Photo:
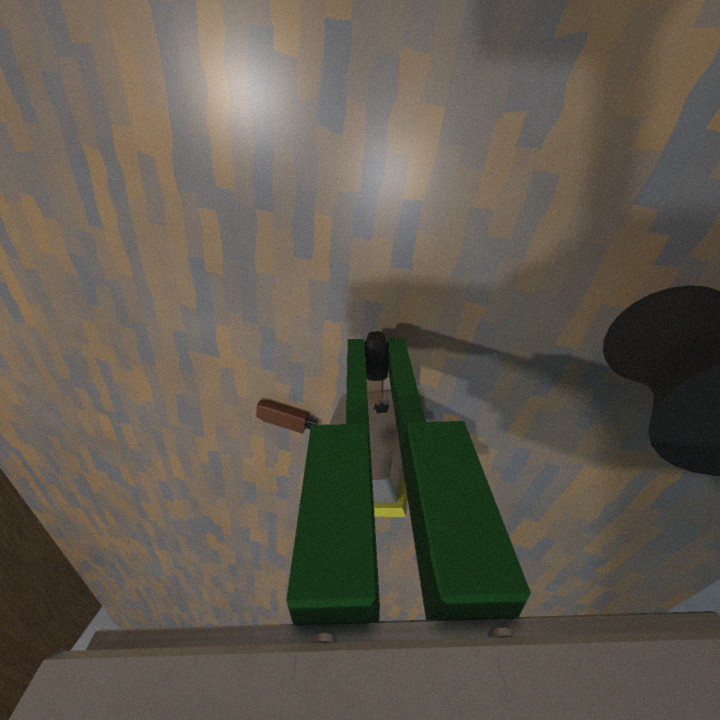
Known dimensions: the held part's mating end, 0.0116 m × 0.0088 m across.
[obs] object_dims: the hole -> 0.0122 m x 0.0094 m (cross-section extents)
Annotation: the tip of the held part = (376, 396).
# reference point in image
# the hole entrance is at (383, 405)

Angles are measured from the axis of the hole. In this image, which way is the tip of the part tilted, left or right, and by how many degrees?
Left, 15 degrees
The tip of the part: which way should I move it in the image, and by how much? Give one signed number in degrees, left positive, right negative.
-15°
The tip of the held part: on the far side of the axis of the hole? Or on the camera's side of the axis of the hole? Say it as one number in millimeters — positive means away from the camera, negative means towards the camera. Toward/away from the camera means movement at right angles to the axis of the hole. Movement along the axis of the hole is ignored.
-7.3
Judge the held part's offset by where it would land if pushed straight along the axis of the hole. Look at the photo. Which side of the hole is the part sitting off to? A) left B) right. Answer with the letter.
A
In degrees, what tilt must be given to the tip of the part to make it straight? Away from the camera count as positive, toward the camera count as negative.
-5°
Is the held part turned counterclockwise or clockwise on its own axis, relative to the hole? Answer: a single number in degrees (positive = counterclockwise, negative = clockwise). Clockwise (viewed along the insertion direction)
13
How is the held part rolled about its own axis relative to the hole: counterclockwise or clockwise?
Counterclockwise
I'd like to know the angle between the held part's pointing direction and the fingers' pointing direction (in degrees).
90
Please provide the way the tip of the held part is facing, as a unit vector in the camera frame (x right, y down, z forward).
[0.02, 0.84, 0.54]
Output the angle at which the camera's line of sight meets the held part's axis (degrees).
51
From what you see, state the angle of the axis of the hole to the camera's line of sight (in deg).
53
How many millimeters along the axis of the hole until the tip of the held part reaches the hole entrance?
13.0 mm
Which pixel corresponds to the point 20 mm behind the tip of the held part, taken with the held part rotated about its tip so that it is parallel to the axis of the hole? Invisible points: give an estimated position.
(365, 365)
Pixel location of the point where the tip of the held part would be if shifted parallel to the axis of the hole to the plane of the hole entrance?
(382, 414)
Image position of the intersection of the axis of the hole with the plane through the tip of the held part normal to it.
(377, 387)
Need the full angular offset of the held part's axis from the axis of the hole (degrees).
16
